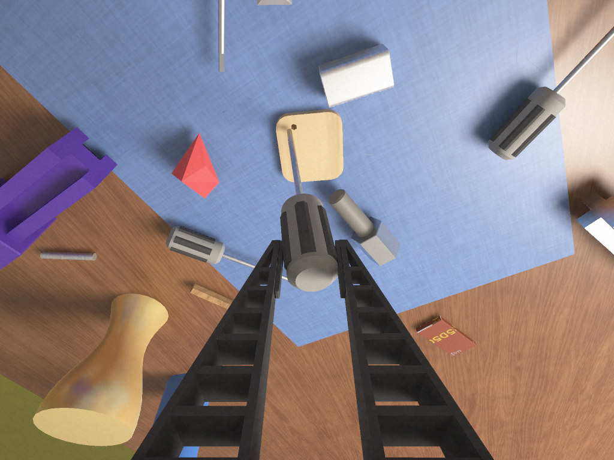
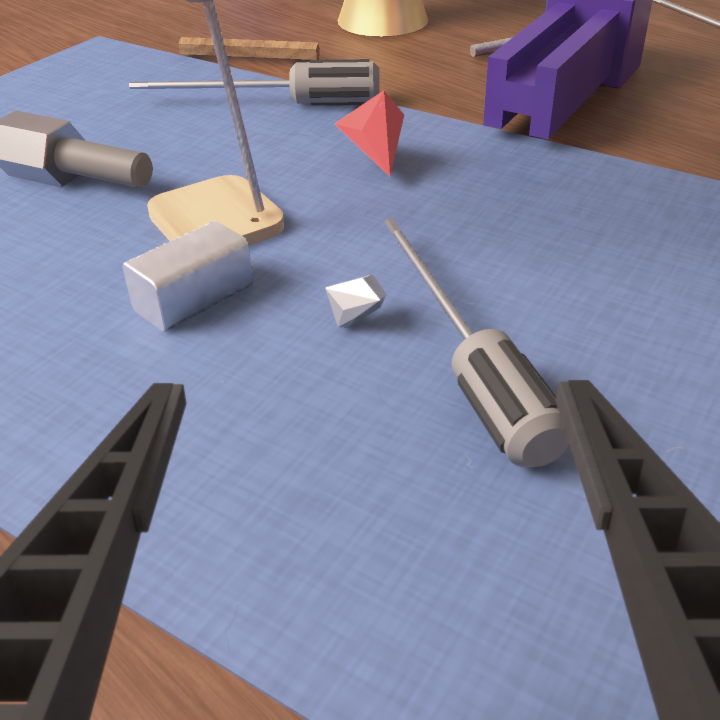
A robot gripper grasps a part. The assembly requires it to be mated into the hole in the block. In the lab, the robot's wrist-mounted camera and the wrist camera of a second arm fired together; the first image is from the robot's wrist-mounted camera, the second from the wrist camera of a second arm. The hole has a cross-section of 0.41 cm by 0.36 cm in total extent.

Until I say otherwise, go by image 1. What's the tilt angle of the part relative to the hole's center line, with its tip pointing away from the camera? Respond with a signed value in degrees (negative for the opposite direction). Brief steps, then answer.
Tip at (289, 130)
50 mm back along its center line: (295, 170)
If it were straight, that would be at (285, 166)
The difference has a component of 3.9 px away from the camera
At about 1.64 px/mm, that's 3.9 / 1.64 = 2.4 mm
Its back end leans asin(2.4 / 50) = 3° that way, so its tip points toward the camera
So: -3
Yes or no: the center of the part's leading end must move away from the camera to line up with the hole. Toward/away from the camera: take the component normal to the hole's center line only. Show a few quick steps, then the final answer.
Image 1: tip at (289, 130), hole at (293, 127)
Image 2: tip at (260, 210), hole at (255, 219)
Let g be the gap along the axis, d the offset away from image 1's camera, and s the offset to the right in image 1
s ≈ -2.7 mm
In image 1 it looks 2.7 mm out along the axis: 0.36 g + 0.93 d + 0.02 s = 2.7
In image 2 it looks 3.4 mm out along the axis: 0.87 g + 0.49 d - 0.11 s = 3.4
Solving: g = 2.4 mm, d = 2.0 mm
So: No
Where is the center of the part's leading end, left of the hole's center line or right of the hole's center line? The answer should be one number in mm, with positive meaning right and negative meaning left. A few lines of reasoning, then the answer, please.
Tip at (289, 130), hole at (293, 127)
Gap along the axis ≈ 2.5 mm
Pushed straight in, it lands at (289, 129)
Its miss has a component of 4.1 px left
Scale that way ≈ 1.5 px/mm
Offset = 4.1 / 1.5 = 2.7 mm
So: -2.7
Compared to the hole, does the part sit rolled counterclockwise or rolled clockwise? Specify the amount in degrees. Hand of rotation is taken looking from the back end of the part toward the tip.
Hard to tell from this view: somewhere between 16 degrees clockwise and 28 degrees counterclockwise. I'd look again from closer, or from another side.
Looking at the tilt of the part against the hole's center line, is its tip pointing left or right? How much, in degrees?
6 degrees left
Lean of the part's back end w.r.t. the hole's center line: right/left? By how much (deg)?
6 degrees right
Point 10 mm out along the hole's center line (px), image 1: (293, 132)
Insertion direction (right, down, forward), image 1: [0.00, -0.62, 0.78]
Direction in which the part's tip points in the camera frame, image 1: [-0.11, -0.66, 0.74]
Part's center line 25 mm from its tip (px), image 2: (246, 153)
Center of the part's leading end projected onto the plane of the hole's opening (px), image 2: (260, 215)
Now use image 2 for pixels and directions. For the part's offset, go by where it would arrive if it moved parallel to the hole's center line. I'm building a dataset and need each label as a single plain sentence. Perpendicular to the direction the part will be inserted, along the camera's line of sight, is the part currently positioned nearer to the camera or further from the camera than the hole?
It is positioned further from the camera.
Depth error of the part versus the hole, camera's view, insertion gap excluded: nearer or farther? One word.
farther
